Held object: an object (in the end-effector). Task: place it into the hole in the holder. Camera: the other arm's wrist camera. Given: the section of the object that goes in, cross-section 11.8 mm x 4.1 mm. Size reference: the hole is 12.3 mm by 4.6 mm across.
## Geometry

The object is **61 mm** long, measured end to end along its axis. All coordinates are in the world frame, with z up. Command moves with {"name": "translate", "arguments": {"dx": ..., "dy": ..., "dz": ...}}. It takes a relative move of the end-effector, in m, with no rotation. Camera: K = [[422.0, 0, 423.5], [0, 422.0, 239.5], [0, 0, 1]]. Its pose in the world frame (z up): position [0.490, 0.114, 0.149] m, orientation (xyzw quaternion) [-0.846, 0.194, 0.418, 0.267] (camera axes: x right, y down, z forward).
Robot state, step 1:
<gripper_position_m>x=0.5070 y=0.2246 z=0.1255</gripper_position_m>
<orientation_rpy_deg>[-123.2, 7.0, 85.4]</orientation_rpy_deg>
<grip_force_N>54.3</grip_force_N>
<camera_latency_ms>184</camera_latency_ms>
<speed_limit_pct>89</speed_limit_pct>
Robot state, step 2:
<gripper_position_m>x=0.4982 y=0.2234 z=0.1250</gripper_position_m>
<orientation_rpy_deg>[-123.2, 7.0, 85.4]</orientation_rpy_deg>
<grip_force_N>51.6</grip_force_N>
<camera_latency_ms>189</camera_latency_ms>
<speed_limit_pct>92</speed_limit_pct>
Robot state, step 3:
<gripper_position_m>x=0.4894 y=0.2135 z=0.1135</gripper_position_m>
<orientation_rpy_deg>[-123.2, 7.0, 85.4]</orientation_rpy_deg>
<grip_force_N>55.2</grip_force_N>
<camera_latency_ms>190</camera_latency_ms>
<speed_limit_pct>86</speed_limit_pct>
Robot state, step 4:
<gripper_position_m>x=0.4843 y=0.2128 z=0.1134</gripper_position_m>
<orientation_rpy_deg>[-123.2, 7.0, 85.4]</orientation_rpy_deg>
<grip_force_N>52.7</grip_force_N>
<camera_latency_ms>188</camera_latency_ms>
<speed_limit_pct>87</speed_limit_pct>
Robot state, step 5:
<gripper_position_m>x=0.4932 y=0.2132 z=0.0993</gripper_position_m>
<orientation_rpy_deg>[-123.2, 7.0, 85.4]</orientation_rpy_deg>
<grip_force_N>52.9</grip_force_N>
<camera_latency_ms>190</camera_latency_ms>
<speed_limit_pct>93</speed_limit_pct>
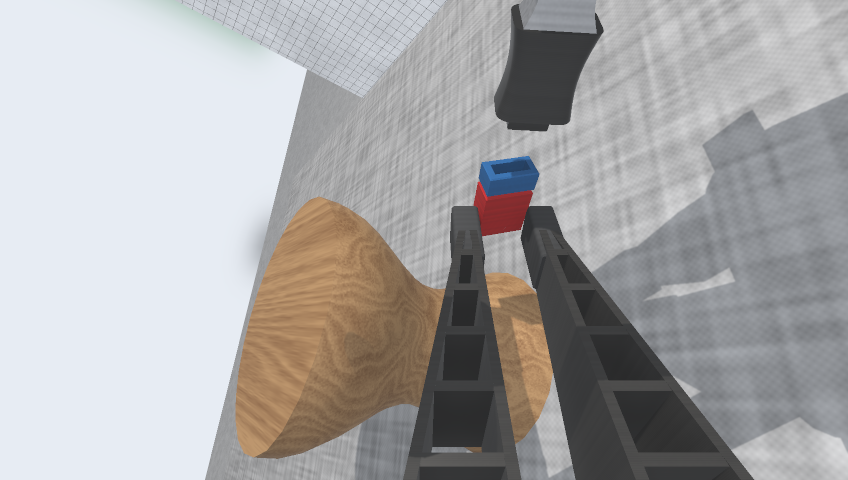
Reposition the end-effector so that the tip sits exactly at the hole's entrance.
{"name": "translate", "arguments": {"dx": -0.0140, "dy": -0.0002, "dz": -0.0072}}
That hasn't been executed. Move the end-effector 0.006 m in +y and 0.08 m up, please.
{"name": "translate", "arguments": {"dx": 0.0000, "dy": 0.0060, "dz": 0.0800}}
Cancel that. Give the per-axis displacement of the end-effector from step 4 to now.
x=0.0089 y=0.0004 z=-0.0141
